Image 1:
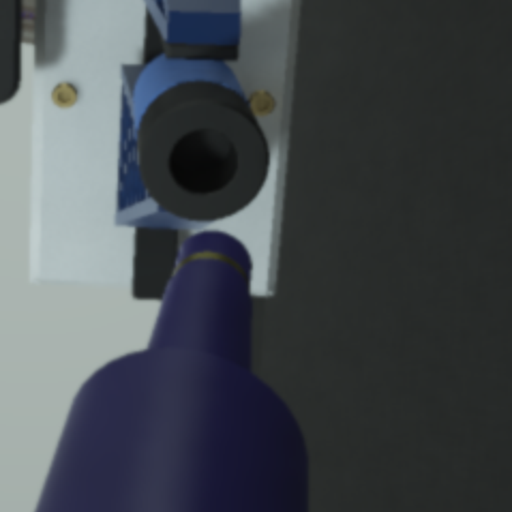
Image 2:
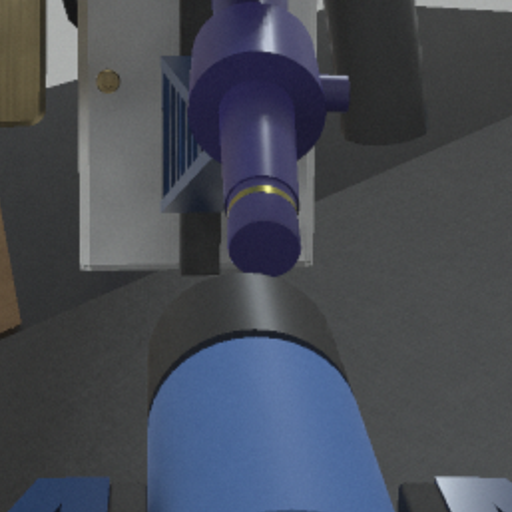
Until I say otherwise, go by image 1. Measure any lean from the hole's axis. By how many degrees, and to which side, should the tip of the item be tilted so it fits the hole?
11° to the left
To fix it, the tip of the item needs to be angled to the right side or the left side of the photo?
It needs to be angled to the left side.
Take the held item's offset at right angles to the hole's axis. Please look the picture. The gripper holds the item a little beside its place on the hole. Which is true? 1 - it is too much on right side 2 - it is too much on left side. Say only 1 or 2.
2
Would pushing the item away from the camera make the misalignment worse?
Yes
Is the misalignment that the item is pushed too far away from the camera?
Yes
